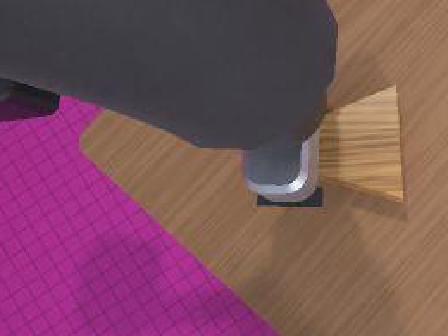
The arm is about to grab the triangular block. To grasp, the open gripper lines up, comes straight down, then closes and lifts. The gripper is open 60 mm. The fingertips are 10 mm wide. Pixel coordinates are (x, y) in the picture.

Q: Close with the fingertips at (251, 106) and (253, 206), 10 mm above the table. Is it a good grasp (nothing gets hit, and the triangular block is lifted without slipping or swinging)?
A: Yes.
